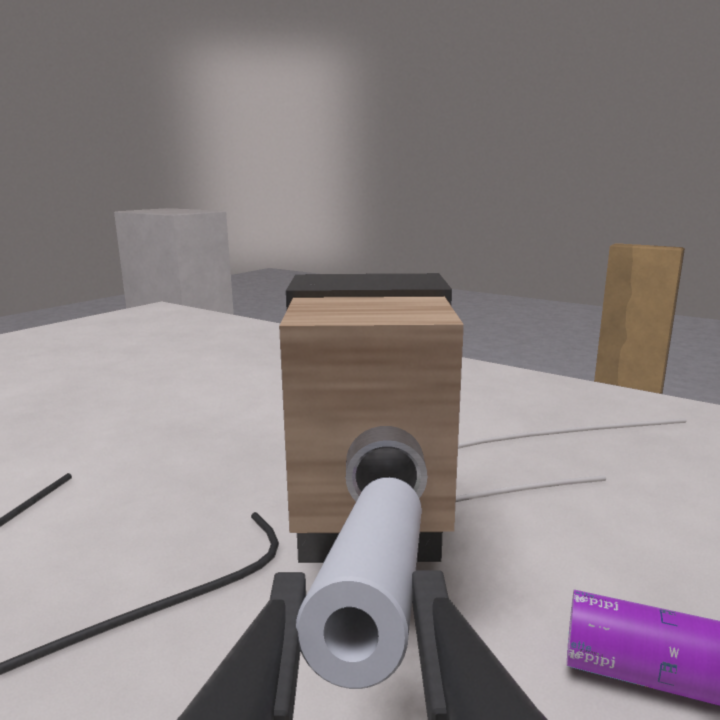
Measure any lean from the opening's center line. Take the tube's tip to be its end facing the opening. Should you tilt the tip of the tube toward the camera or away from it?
toward
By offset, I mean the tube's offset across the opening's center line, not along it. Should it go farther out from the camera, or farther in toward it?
Farther in toward the camera, 2 mm.
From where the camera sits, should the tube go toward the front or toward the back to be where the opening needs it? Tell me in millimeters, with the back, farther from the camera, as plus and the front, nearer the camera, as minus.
-2 mm
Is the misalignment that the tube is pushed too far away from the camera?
Yes
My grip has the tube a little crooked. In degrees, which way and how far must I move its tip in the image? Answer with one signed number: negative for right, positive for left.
6°
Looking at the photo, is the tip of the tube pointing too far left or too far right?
It's pointing too far right.
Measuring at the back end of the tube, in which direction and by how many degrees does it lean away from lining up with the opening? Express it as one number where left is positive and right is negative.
+6°
